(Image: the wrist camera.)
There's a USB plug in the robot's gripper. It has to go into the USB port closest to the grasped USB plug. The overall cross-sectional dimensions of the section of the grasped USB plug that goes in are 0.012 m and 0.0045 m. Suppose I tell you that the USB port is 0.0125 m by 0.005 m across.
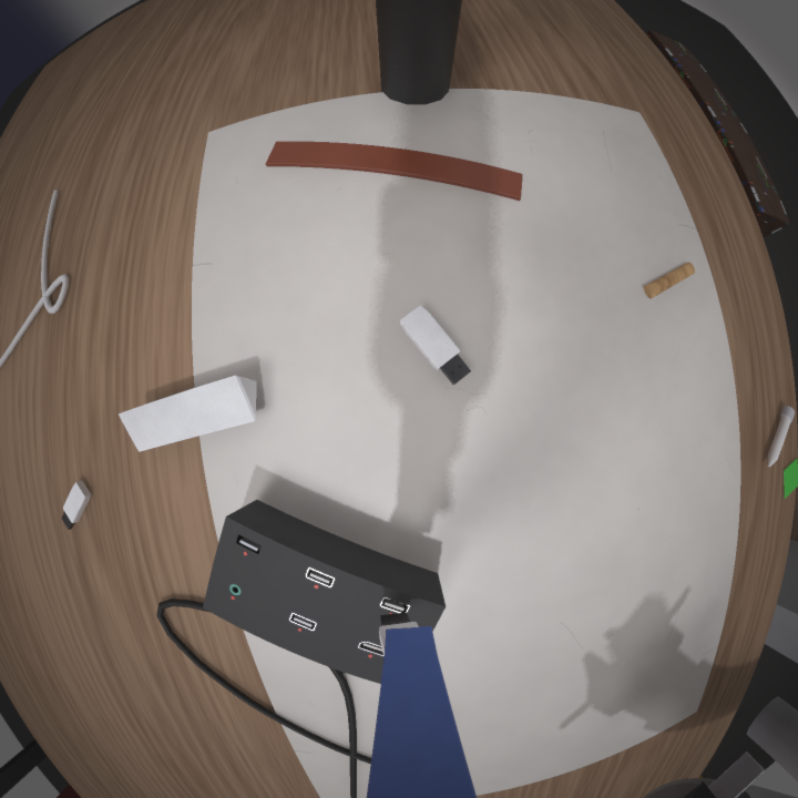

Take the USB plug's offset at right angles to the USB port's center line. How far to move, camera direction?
1.8 mm toward the camera.
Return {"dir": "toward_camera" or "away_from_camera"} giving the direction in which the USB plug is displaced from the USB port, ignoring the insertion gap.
{"dir": "away_from_camera"}
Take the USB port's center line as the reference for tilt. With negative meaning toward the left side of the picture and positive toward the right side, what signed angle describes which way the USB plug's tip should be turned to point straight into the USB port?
+10°
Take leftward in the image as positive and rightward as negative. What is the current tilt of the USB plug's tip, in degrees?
10°
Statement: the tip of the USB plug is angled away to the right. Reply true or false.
false
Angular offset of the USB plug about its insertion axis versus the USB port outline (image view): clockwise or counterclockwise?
counterclockwise
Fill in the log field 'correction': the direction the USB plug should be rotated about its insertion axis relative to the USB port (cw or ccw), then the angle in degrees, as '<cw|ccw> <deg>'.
cw 25
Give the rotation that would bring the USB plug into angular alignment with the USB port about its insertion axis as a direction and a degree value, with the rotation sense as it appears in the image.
clockwise 25 deg
